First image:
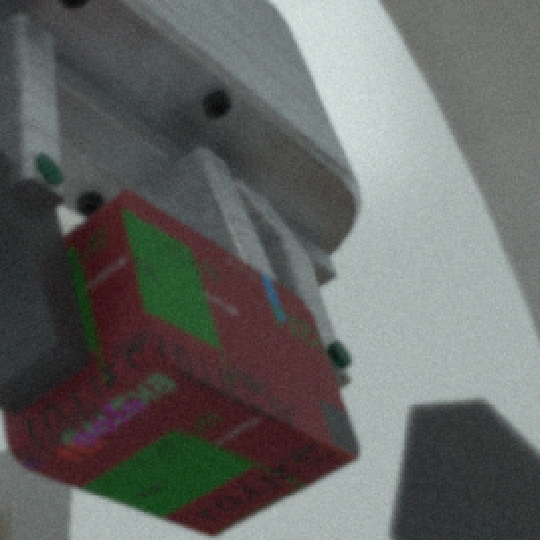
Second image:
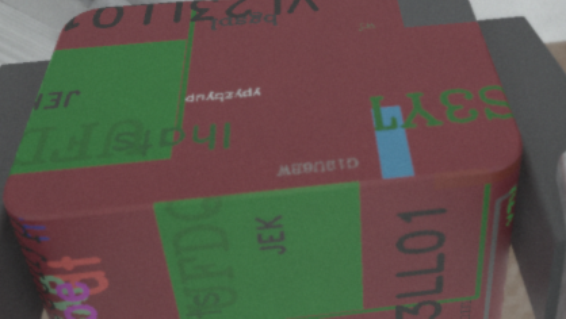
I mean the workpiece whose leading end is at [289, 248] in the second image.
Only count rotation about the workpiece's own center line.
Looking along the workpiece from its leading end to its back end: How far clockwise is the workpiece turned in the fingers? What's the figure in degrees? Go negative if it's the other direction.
0
